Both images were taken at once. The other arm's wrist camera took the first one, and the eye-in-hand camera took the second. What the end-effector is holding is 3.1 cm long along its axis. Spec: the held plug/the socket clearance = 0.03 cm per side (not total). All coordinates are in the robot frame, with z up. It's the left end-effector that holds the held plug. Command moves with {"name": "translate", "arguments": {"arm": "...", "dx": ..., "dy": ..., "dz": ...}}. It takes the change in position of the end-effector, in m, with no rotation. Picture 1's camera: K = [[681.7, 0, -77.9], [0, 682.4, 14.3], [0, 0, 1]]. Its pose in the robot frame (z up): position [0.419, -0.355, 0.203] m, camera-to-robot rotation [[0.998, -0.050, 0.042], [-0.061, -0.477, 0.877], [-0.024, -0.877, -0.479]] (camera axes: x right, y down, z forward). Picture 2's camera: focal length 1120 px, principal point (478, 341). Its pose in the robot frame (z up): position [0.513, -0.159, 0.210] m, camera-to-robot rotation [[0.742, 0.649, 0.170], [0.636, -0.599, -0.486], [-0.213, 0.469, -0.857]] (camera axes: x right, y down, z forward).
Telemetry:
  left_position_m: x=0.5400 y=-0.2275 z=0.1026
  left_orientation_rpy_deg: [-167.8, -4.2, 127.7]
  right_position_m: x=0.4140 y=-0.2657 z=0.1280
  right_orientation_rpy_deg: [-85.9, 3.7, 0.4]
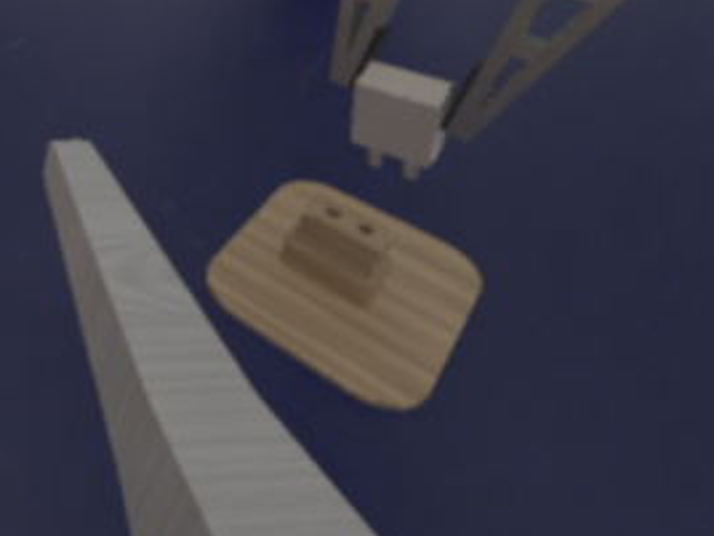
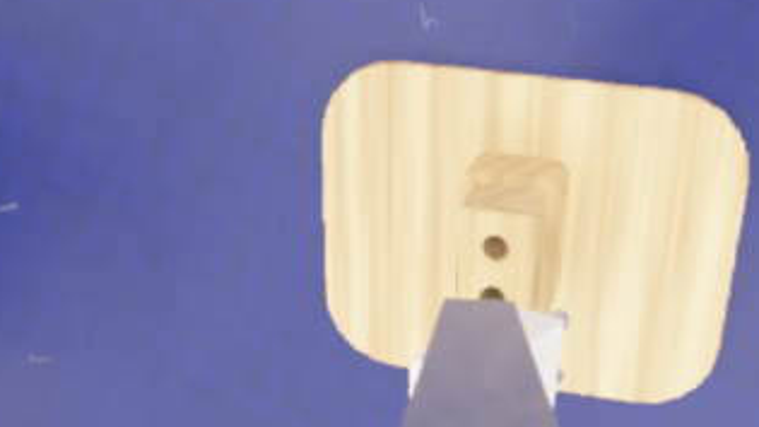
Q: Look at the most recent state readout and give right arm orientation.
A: [-85.9, 3.7, 0.4]
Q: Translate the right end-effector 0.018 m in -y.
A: {"name": "translate", "arguments": {"arm": "right", "dx": 0.0000, "dy": -0.0180, "dz": 0.0000}}
